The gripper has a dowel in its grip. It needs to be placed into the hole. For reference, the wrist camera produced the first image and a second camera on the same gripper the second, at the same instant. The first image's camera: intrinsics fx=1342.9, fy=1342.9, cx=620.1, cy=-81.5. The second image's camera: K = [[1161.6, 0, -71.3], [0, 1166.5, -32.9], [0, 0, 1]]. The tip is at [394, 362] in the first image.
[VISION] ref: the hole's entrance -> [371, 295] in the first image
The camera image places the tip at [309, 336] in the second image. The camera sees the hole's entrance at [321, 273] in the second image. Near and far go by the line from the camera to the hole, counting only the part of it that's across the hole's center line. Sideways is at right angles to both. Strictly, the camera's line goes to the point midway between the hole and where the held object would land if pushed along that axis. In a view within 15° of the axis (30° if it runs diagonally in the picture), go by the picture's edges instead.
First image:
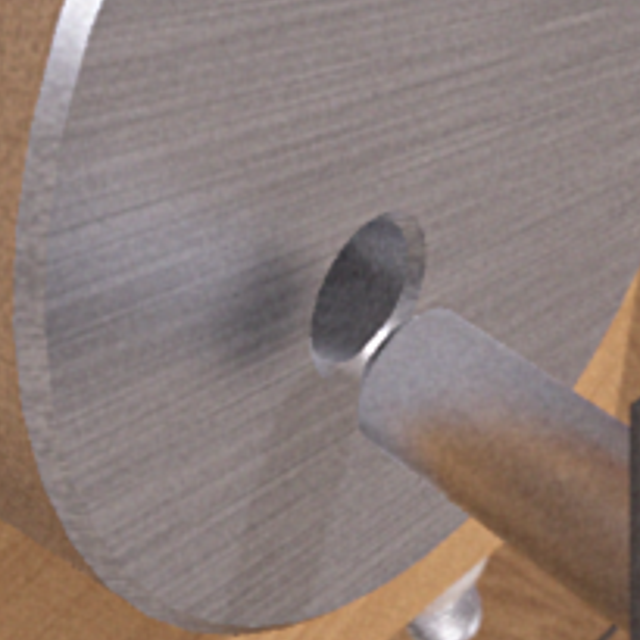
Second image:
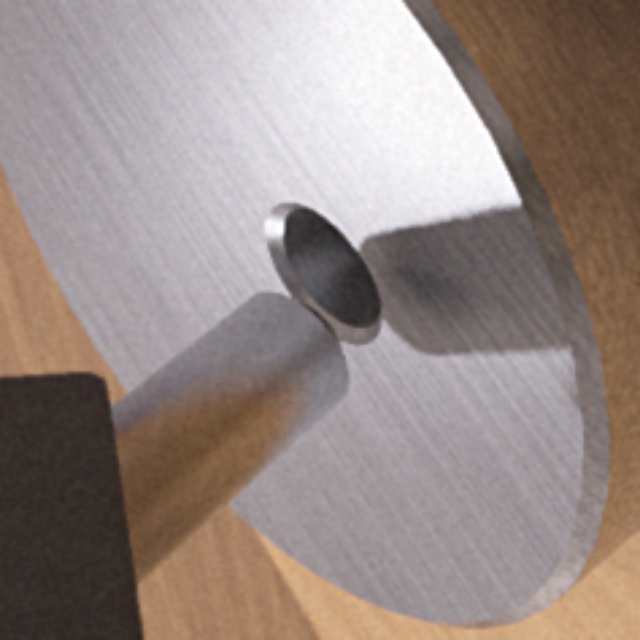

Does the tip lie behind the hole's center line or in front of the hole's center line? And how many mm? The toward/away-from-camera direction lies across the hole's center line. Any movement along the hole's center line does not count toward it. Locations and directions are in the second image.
2 mm in front
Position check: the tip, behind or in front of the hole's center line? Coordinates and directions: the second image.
In front
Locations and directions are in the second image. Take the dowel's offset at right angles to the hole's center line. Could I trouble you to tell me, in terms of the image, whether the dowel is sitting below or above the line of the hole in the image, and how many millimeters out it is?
Below, 4 mm
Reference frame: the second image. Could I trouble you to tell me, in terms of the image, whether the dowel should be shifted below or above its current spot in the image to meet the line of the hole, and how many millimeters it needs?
Above, 4 mm
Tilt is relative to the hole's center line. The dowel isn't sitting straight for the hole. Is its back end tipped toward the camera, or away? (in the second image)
Toward
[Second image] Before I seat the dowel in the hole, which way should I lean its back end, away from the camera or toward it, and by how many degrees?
Away from the camera, by 6 degrees.
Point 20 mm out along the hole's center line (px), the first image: [576, 388]
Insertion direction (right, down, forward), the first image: [-0.86, -0.22, 0.47]
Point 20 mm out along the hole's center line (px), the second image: [152, 378]
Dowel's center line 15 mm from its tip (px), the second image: [194, 433]
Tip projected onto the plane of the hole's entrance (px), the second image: [357, 305]
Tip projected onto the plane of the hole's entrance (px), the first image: [335, 335]
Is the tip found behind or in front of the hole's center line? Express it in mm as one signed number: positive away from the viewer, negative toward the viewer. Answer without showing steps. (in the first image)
-2
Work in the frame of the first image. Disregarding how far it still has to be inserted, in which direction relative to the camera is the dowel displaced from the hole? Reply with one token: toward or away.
toward
